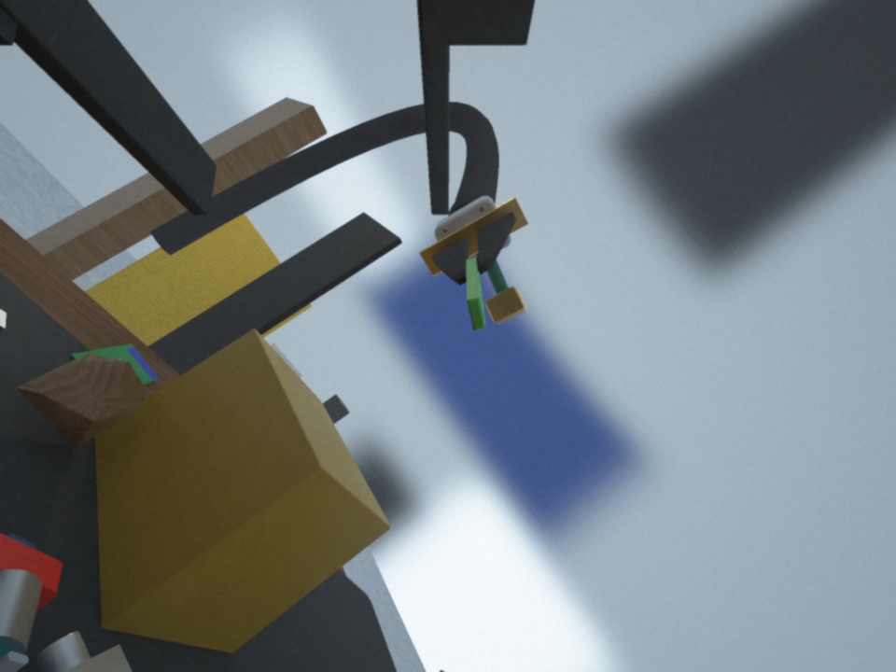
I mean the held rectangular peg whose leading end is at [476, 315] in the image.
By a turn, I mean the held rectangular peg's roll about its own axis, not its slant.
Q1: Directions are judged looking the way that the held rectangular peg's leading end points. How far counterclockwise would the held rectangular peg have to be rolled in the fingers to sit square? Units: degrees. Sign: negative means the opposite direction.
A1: -17.5

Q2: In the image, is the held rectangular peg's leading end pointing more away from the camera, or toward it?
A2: Toward

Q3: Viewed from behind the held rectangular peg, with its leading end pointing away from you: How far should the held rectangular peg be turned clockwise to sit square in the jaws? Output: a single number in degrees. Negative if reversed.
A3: 17.5
